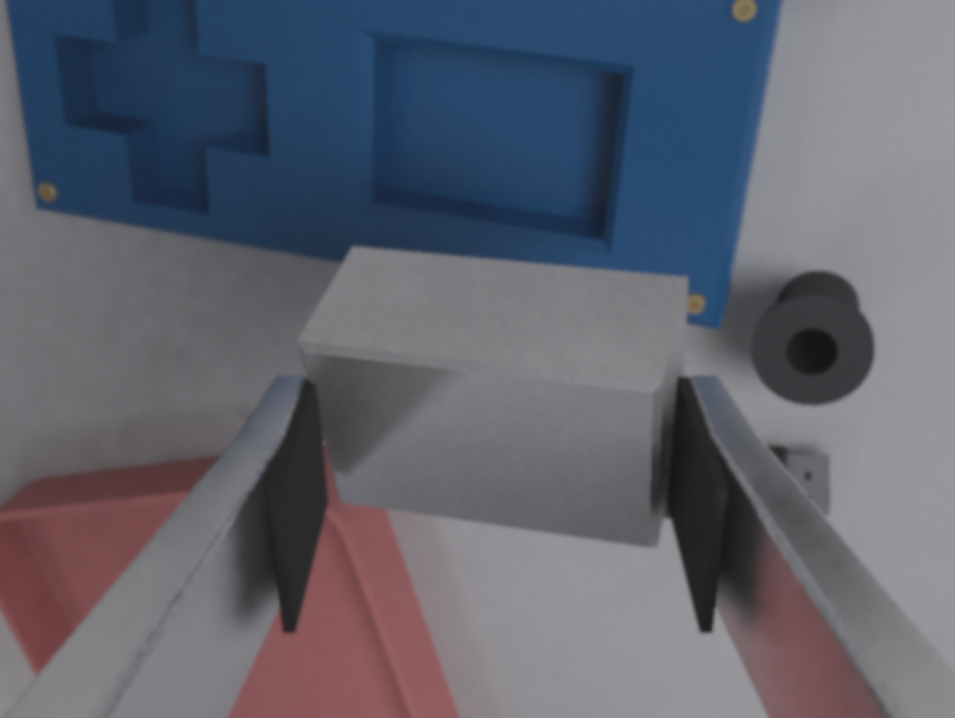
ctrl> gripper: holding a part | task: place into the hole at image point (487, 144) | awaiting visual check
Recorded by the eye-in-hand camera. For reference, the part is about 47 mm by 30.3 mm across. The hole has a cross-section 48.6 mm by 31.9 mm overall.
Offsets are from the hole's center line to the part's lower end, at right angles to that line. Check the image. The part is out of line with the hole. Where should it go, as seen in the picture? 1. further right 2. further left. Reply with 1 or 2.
2

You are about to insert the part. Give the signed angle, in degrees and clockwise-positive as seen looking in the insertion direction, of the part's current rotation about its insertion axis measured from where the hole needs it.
-4°

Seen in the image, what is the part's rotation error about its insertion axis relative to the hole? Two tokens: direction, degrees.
anticlockwise 4

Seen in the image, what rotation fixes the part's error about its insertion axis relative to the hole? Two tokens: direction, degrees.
clockwise 4

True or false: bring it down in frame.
False

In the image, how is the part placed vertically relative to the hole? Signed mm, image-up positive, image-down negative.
-11 mm

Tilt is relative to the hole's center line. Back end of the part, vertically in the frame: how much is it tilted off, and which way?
16°, down

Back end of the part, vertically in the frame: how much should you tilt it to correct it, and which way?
16°, up

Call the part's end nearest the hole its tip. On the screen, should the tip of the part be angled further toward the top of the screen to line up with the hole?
No
